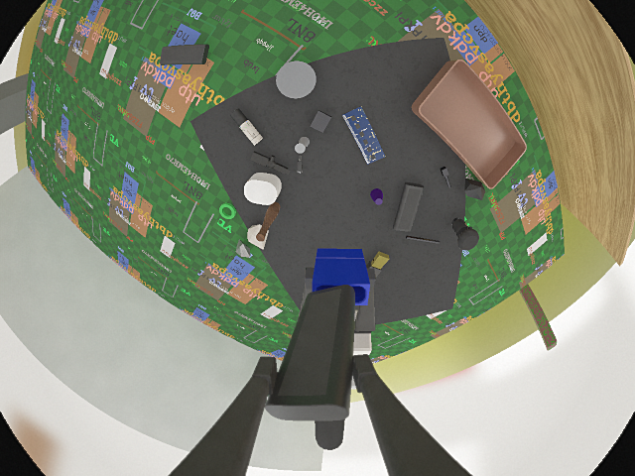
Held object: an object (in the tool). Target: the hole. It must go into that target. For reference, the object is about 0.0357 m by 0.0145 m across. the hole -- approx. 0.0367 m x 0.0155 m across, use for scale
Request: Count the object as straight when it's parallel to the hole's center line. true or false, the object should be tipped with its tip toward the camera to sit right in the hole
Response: true
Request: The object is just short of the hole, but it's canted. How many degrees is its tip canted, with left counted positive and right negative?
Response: -5°
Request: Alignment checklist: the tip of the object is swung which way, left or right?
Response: right
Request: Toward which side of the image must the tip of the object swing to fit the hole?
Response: Left
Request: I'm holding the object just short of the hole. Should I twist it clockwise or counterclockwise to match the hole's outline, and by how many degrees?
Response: Clockwise, 20 degrees.
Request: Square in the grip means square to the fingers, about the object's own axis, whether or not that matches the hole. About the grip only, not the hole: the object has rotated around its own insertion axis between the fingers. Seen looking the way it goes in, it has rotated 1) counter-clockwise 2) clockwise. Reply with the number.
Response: 1
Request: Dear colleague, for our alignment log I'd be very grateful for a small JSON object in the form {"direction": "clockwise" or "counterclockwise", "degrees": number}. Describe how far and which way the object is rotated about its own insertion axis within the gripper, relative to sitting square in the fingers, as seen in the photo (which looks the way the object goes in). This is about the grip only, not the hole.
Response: {"direction": "counterclockwise", "degrees": 19}
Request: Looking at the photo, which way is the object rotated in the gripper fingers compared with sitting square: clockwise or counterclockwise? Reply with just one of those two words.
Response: counterclockwise
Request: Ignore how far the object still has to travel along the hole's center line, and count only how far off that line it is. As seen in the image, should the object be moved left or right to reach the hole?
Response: Right
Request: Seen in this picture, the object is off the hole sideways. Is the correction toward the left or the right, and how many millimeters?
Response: Toward the right, 7.3 mm
